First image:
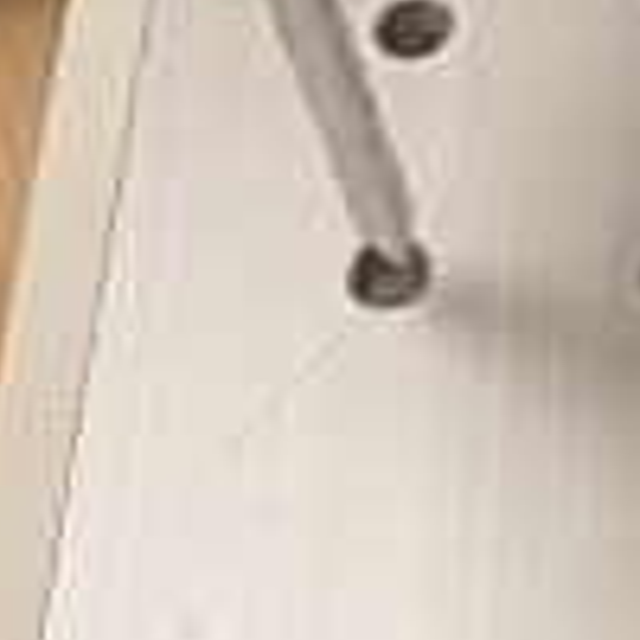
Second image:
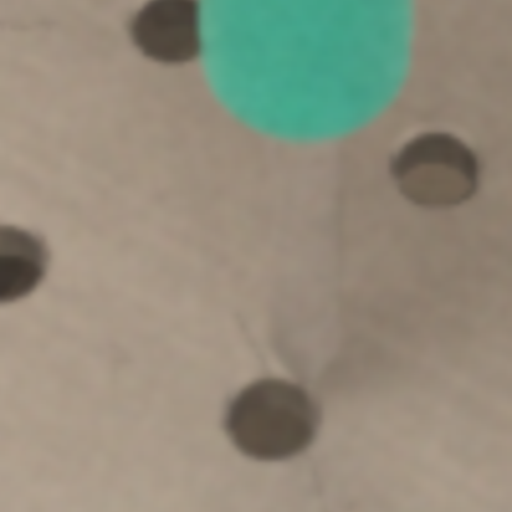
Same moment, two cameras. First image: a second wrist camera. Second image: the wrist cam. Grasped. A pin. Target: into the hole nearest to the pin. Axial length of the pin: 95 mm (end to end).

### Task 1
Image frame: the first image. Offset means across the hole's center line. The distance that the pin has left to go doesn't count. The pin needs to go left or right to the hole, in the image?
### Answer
Left

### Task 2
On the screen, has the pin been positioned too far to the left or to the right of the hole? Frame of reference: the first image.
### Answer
It has been positioned too far to the right.

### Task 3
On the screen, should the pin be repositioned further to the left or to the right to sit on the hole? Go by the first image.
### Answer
It should be repositioned further to the left.

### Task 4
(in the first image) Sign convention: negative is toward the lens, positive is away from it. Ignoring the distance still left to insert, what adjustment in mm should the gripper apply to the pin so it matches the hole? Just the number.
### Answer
1.7

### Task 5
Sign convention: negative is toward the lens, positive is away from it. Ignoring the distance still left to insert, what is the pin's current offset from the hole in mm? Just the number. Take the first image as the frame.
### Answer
-1.7

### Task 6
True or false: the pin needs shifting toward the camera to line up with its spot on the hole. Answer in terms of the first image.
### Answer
False
